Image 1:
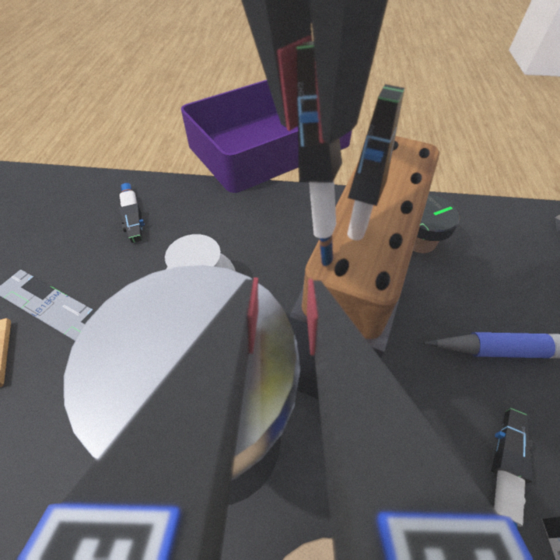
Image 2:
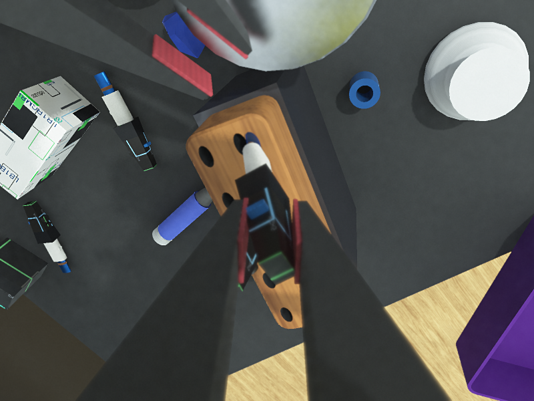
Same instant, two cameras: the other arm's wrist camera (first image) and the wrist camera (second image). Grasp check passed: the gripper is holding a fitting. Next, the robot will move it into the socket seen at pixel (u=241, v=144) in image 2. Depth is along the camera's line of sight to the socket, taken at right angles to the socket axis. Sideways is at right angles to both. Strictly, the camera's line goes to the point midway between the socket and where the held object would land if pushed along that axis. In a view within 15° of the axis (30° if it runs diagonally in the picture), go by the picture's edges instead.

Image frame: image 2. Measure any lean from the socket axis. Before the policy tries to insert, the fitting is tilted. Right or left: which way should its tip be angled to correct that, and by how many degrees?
Right, 16.9 degrees
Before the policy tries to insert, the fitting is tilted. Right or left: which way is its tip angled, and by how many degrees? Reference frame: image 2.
Left, 16.9 degrees
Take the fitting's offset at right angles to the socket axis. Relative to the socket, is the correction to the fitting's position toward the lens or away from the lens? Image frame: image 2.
Away from the lens
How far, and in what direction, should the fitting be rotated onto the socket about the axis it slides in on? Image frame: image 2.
5.7 degrees clockwise
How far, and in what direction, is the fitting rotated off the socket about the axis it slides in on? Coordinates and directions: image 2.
5.7 degrees counterclockwise
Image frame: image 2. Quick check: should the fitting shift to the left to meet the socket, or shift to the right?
It should shift to the left.
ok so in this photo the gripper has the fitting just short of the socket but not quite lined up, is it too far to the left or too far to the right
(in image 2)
too far to the right
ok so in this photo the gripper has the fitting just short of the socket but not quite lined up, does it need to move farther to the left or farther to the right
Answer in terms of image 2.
farther to the left
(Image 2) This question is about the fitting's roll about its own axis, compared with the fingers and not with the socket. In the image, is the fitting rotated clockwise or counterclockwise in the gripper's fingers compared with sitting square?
counterclockwise
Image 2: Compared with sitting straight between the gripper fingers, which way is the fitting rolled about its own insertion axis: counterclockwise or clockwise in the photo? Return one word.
counterclockwise
